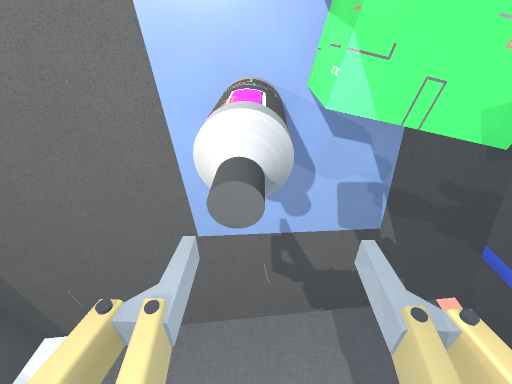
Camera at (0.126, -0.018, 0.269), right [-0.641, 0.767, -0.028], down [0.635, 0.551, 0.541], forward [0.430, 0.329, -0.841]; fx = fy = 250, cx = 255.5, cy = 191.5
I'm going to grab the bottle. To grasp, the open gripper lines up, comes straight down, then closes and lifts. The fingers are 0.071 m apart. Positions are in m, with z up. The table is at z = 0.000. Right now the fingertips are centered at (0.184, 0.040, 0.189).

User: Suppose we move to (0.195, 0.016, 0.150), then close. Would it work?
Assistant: Yes
